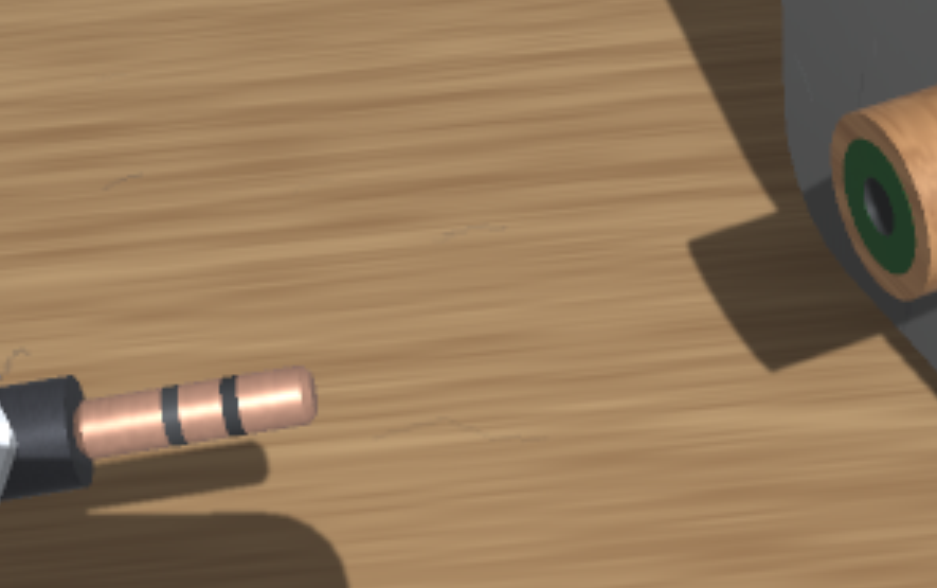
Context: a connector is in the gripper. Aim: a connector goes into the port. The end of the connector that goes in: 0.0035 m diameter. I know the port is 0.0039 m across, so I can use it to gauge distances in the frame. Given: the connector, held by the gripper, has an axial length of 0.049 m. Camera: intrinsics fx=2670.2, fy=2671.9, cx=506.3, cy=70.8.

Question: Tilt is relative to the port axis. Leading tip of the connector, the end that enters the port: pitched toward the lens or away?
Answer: Toward the lens

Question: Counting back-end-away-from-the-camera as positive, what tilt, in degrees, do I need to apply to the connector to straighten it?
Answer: -19 degrees

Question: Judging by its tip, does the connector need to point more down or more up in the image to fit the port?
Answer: up

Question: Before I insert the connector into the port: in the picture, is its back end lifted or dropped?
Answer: Lifted

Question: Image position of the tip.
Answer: (313, 393)

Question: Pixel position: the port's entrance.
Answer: (879, 206)

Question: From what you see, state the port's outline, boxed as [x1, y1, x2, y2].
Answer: [863, 176, 894, 236]

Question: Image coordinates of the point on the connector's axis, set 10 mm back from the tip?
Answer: (146, 420)

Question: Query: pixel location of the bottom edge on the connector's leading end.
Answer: (317, 414)

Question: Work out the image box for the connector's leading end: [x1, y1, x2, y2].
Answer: [309, 372, 318, 414]

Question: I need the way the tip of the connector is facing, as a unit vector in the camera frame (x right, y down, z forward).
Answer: [0.99, -0.16, -0.05]

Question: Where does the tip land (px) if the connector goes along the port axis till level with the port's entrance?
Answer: (878, 205)

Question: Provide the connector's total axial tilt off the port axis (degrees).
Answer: 21°
